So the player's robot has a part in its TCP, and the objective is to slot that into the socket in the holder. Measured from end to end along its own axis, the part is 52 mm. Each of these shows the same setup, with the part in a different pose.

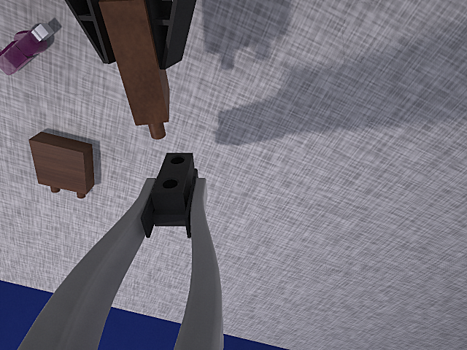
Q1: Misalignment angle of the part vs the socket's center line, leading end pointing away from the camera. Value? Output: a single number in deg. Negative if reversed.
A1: 0
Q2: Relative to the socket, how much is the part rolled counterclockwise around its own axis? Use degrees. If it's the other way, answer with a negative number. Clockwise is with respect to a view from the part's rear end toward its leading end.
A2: 11
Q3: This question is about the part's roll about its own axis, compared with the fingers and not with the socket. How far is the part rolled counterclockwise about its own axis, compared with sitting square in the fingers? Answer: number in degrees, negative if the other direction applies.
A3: 29
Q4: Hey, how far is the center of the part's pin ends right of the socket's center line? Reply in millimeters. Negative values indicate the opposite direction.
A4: -3.0
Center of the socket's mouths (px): (173, 170)

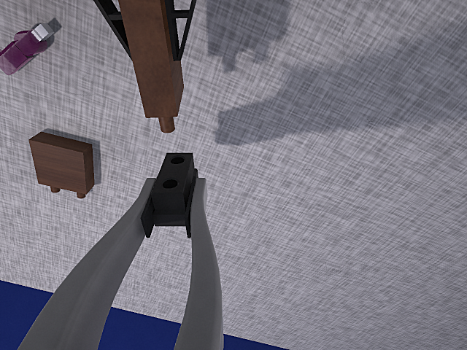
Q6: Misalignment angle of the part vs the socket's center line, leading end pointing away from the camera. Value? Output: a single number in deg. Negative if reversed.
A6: 0
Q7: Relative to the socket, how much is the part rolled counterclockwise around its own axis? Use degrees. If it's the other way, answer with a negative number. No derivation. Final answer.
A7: 5
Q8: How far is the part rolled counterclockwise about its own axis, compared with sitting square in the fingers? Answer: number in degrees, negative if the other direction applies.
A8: 0
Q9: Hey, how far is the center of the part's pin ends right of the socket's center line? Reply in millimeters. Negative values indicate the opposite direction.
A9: 2.5
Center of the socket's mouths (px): (173, 170)

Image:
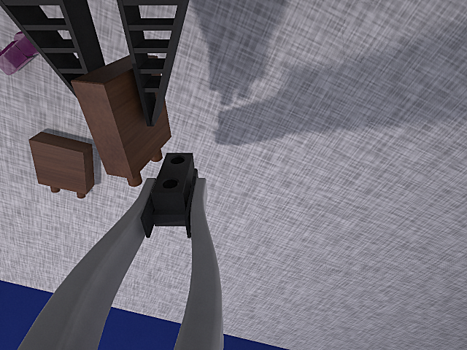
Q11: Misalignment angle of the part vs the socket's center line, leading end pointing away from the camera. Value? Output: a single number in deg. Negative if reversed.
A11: 2
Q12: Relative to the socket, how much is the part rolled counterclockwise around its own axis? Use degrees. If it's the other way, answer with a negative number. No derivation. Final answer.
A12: -15
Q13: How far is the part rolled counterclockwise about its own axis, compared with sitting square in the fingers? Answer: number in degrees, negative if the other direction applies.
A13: -15
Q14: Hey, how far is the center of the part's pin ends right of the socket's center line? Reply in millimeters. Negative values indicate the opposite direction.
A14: -13.5
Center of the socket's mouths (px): (173, 170)

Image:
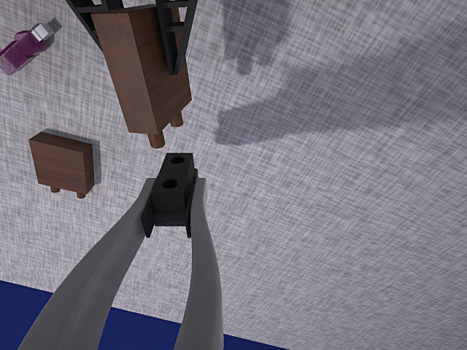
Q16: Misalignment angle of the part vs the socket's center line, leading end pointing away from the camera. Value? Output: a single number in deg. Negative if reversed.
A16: -1
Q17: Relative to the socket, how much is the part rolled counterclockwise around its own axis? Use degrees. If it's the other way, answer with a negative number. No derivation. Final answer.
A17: -13
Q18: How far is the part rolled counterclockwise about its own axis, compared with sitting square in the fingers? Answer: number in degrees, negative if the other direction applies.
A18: -13
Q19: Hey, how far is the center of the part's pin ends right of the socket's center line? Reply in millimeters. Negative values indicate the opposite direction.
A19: 0.3
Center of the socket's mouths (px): (173, 170)

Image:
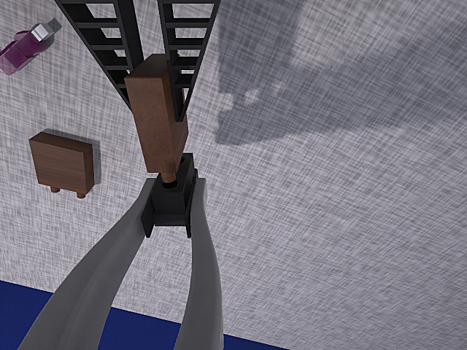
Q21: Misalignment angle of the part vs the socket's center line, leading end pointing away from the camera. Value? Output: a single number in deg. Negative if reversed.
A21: 0
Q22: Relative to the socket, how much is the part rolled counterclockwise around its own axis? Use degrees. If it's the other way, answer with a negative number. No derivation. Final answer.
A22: 0
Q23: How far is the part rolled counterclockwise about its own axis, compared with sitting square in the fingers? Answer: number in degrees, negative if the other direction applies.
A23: 0
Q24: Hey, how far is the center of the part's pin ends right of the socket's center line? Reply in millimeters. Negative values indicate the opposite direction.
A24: 0.0
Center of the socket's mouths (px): (173, 170)

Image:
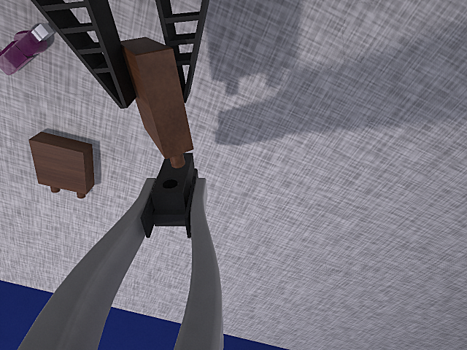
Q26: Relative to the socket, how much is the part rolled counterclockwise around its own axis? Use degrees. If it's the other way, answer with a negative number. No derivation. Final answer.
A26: 29
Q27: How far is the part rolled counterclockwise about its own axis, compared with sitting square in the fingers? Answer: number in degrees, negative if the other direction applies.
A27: 29
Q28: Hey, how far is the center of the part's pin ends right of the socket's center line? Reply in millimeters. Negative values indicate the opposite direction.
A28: 0.2
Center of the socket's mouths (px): (173, 170)
